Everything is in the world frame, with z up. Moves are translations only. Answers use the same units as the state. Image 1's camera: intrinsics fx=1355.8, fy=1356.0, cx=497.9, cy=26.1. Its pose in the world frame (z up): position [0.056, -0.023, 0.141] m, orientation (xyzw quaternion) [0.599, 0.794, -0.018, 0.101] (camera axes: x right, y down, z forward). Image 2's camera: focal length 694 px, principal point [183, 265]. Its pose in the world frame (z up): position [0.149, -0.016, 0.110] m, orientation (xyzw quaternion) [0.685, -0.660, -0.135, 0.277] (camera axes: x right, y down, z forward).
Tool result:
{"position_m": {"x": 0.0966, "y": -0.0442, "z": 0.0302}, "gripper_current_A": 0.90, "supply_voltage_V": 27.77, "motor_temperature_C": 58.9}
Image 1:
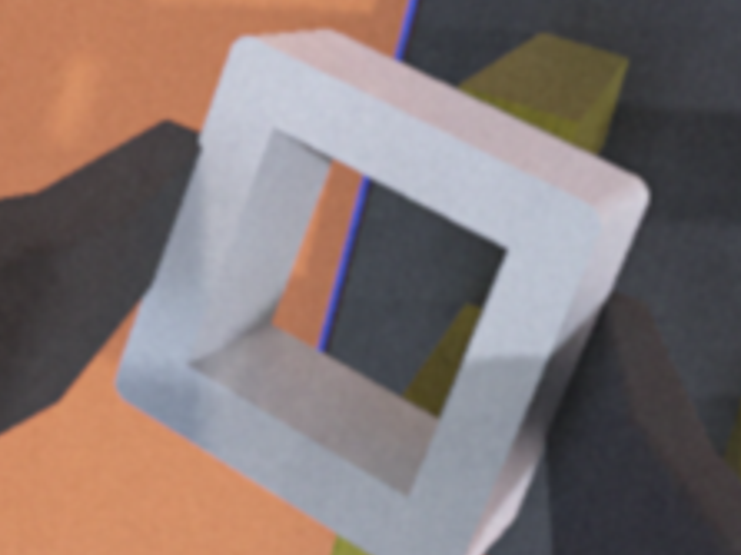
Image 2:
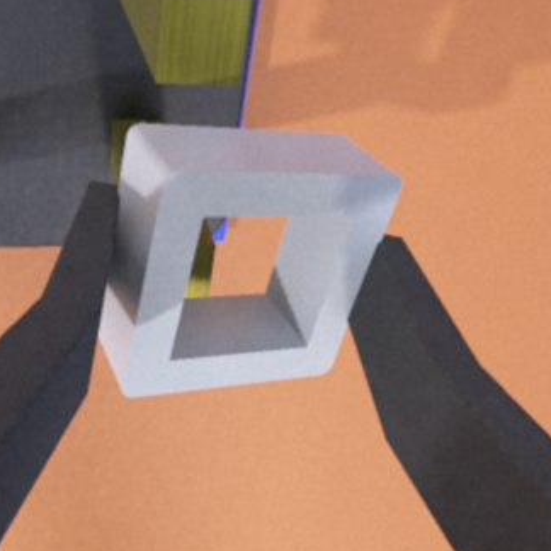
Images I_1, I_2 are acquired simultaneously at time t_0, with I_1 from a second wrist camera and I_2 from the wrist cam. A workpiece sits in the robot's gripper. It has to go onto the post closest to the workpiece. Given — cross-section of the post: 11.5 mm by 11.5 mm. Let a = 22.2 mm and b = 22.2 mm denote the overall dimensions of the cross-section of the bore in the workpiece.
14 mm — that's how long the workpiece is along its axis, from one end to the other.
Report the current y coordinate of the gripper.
-0.0442
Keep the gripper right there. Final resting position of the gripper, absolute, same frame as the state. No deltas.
{"x": 0.0966, "y": -0.0442, "z": 0.0302}
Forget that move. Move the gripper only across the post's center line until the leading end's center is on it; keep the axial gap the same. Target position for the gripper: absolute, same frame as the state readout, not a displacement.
{"x": 0.0858, "y": -0.0398, "z": 0.0302}
